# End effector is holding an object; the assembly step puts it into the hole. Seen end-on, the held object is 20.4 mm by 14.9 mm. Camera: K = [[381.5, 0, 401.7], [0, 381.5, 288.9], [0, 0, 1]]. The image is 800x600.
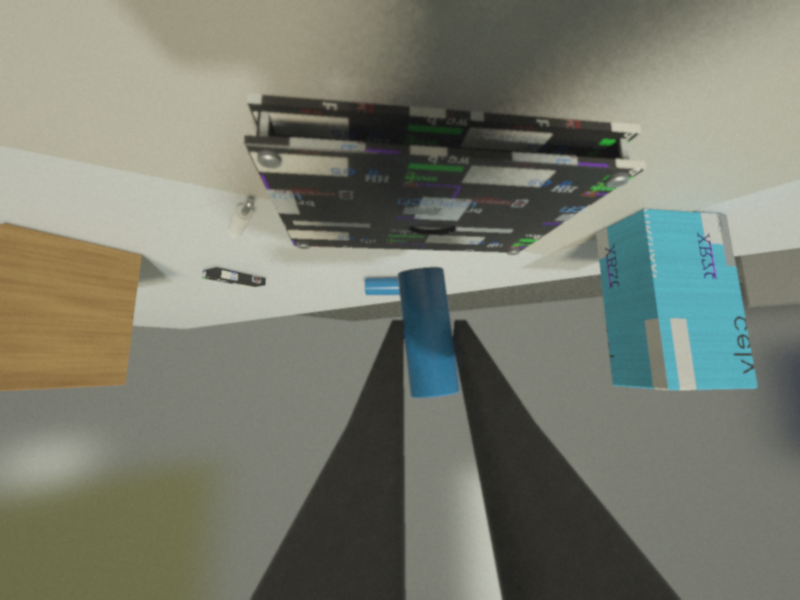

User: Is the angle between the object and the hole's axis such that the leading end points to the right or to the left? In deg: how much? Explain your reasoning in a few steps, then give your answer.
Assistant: Leading end at (420,270)
50 mm back along its center line: (434,388)
If it were straight, that would be at (422,390)
The difference has a component of 12.0 px to the right
At about 2.44 px/mm, that's 12.0 / 2.44 = 4.9 mm
Its rear end leans asin(4.9 / 50) = 6° that way, so its leading end points to the left
=> Left, 6°

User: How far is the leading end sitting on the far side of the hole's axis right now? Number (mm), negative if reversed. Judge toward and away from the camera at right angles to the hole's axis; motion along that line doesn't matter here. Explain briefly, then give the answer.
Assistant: Leading end at (420,270), hole at (432,229)
Gap along the axis ≈ 17.3 mm
Pushed straight in, it lands at (419,232)
Its miss has a component of 2.8 px further from the camera
Scale that way ≈ 0.78 px/mm
Offset = 2.8 / 0.78 = 3.6 mm
=> +3.6
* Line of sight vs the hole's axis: 70°
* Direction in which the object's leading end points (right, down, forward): [-0.11, -0.98, 0.15]
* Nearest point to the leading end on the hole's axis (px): (433,268)
